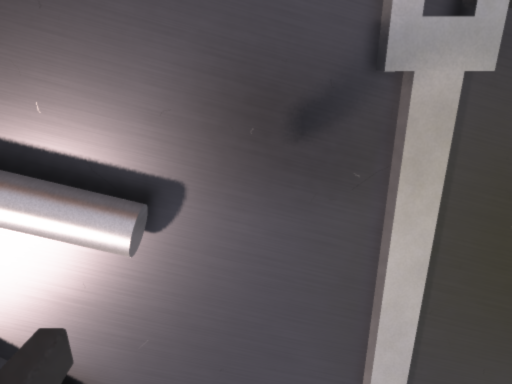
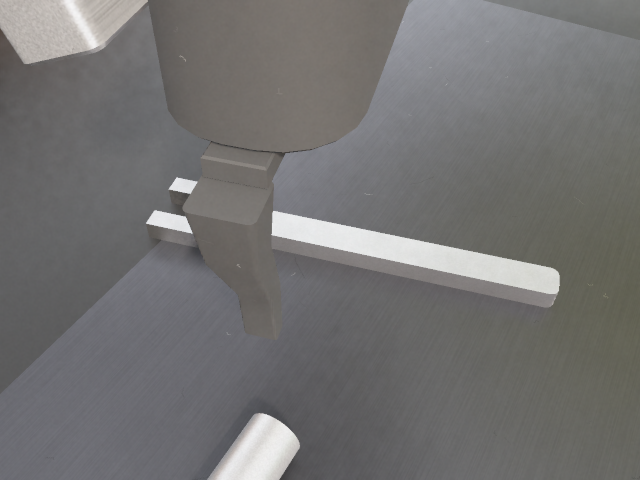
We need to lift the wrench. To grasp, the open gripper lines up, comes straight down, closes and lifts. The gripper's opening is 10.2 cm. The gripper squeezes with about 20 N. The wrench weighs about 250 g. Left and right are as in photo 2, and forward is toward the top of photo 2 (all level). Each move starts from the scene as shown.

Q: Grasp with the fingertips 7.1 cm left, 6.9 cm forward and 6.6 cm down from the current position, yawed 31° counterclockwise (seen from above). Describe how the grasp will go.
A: It swings in the fingers, since they grip too far from its center of mass.

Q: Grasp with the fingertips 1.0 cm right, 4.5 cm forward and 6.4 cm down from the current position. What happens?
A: It's held firmly, and lifts cleanly.

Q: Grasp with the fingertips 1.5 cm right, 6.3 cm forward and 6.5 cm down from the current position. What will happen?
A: It's held firmly, and lifts cleanly.

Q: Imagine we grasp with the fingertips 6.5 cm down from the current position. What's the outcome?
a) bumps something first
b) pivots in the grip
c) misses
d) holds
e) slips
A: a

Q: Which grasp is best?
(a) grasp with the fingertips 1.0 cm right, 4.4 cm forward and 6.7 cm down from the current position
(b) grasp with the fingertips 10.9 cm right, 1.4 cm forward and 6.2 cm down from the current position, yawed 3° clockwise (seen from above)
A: (a)

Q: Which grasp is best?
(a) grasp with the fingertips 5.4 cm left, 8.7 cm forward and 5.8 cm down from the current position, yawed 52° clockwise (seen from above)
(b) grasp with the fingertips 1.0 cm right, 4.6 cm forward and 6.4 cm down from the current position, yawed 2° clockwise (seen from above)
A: (b)

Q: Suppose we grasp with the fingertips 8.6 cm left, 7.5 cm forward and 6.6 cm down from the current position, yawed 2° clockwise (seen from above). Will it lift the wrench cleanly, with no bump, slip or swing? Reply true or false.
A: false

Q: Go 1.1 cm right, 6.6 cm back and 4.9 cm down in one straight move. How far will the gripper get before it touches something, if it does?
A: All the way

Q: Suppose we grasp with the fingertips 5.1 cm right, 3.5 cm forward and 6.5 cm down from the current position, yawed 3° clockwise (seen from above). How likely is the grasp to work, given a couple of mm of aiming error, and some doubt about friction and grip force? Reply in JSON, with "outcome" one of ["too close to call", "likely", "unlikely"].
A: {"outcome": "likely"}
